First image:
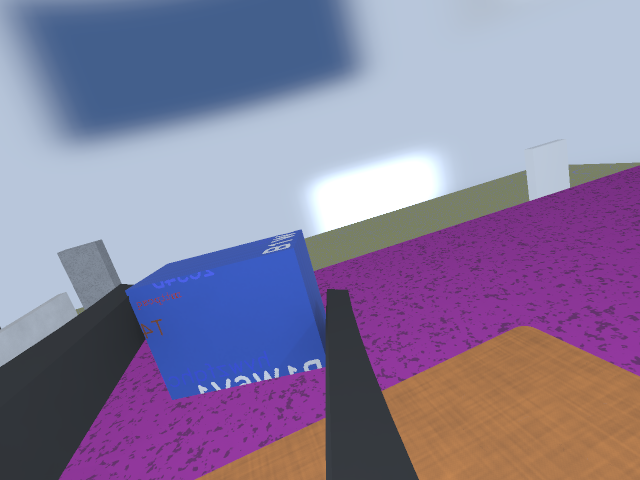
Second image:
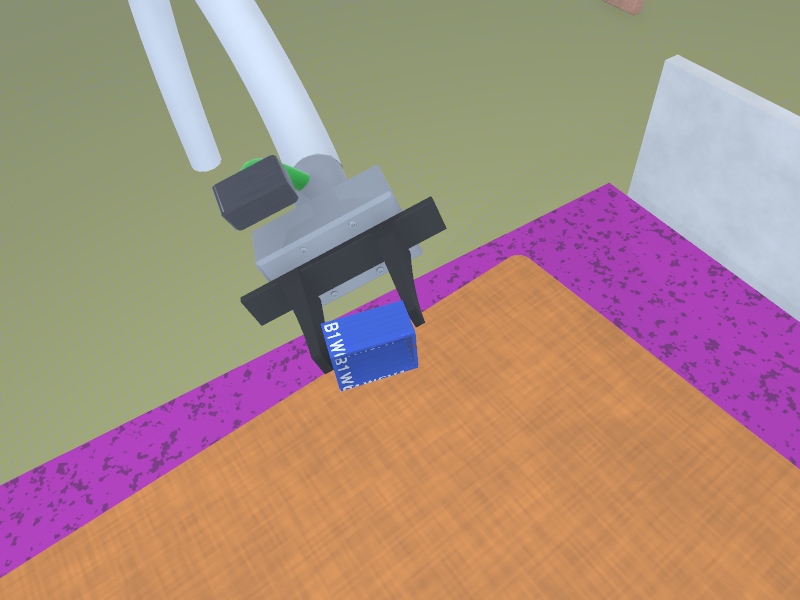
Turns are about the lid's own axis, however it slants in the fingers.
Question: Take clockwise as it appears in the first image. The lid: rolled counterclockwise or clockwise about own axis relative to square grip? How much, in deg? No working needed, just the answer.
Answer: counterclockwise, 16 degrees
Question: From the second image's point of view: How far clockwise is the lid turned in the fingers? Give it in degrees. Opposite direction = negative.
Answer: 16
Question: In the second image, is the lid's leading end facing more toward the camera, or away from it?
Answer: toward
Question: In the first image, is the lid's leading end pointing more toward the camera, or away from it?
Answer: away
